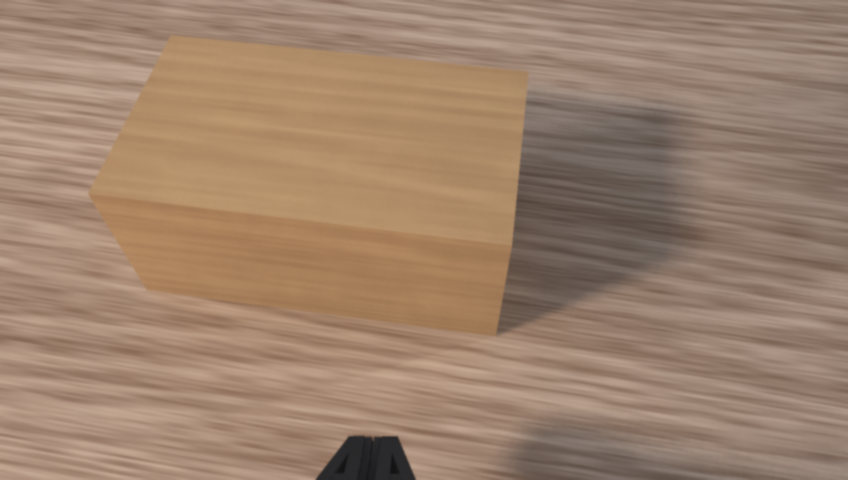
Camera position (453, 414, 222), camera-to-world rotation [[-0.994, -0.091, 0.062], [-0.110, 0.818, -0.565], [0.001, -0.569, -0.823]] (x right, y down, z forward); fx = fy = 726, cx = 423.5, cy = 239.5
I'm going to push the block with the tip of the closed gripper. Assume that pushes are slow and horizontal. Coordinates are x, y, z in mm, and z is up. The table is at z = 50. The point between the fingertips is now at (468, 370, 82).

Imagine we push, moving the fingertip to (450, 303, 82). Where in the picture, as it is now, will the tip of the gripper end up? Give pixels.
(485, 196)

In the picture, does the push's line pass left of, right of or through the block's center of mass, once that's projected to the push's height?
Right of it

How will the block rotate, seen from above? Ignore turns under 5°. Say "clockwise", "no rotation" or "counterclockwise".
counterclockwise

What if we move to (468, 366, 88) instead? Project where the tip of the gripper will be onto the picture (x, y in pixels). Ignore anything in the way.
(374, 429)
